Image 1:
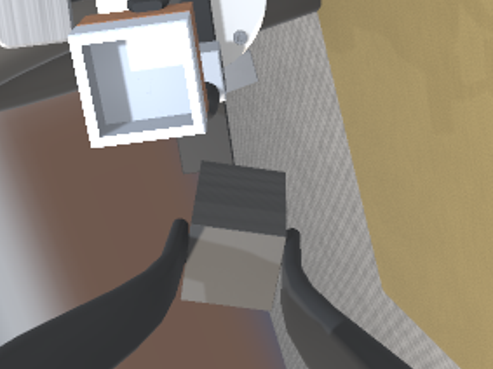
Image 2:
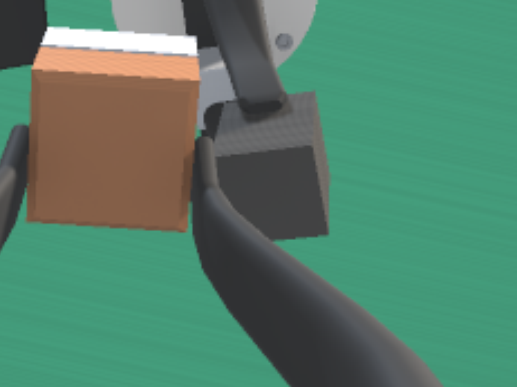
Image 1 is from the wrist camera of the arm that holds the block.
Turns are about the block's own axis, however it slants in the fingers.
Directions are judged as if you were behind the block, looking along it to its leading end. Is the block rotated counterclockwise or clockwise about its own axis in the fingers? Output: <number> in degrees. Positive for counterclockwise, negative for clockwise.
-4
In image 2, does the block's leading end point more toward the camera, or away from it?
toward
